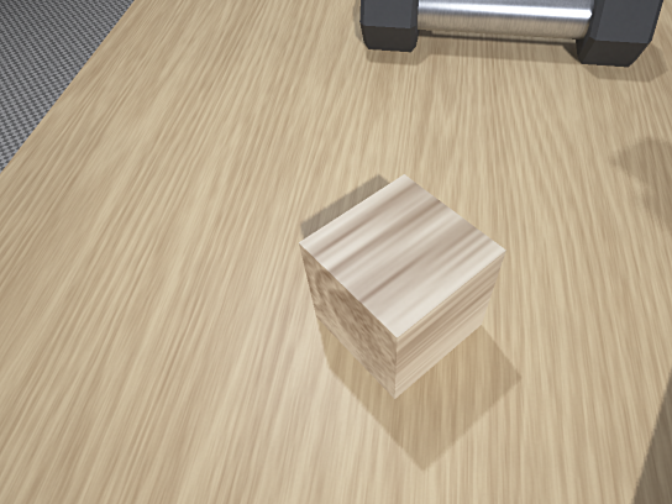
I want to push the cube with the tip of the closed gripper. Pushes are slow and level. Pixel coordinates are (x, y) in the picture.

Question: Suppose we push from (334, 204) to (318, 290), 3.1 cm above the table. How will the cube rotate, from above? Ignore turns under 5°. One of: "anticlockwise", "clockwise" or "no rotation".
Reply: anticlockwise
